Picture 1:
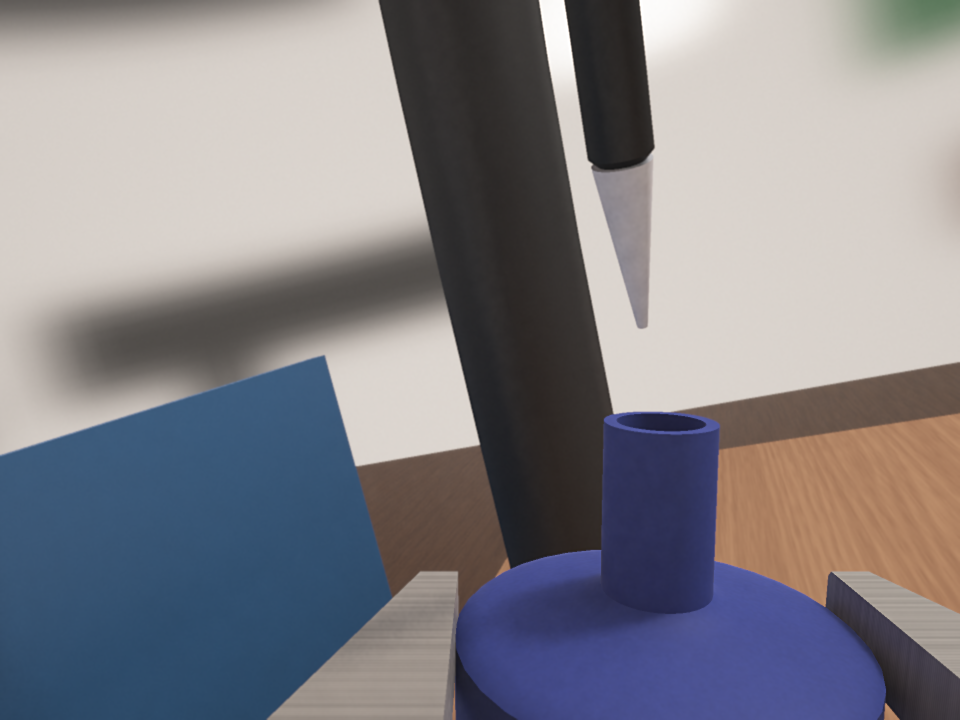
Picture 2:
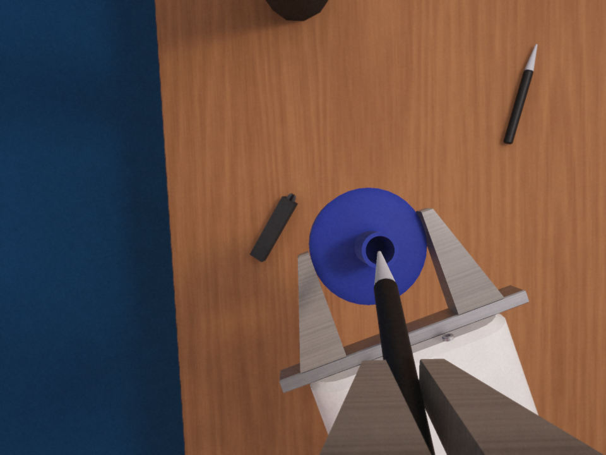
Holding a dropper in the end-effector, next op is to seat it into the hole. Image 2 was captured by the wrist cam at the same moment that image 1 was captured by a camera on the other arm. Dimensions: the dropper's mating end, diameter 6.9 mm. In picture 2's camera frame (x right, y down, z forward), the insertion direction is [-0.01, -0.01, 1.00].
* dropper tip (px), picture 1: (642, 326)
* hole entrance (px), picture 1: (660, 421)
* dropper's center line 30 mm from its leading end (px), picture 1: (611, 75)
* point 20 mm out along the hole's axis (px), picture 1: (665, 262)
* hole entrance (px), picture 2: (380, 250)
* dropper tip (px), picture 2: (379, 252)
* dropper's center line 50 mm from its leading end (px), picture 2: (397, 353)
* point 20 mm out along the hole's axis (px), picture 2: (391, 254)
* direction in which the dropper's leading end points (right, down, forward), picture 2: [0.06, -0.44, 0.89]
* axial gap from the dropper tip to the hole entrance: 12.1 mm
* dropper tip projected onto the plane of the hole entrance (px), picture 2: (373, 250)
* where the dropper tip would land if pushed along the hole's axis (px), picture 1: (640, 420)
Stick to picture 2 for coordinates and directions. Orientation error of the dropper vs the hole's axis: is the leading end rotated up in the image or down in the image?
up
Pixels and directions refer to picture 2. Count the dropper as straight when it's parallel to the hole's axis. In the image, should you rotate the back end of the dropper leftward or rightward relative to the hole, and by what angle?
Rightward, 4°
